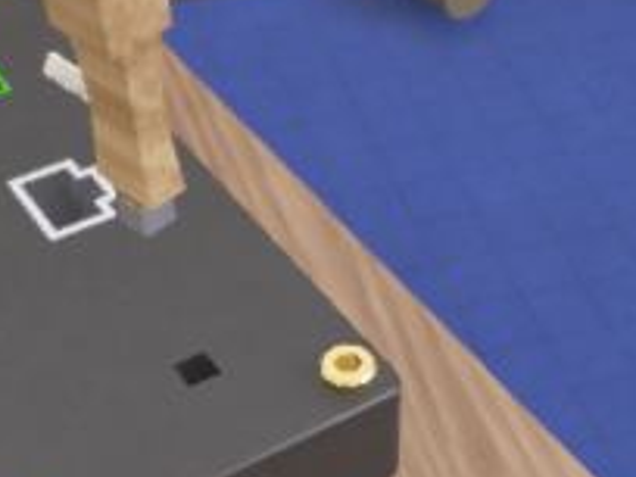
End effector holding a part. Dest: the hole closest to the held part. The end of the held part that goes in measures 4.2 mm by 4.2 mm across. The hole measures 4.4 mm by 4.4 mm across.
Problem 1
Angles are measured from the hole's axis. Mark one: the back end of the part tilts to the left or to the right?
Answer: left
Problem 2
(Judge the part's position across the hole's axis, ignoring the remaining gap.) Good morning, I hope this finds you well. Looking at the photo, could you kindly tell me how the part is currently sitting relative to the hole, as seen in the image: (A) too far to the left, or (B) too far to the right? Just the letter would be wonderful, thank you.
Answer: A
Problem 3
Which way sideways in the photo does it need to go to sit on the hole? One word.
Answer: right
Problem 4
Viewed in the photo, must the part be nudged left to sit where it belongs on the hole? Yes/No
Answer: No
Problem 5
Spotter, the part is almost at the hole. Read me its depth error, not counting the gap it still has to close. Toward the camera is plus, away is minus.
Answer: +3 mm
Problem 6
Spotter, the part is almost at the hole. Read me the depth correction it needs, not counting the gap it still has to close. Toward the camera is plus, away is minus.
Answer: -3 mm
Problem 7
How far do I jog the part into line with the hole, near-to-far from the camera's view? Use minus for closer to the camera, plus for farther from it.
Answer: +3 mm
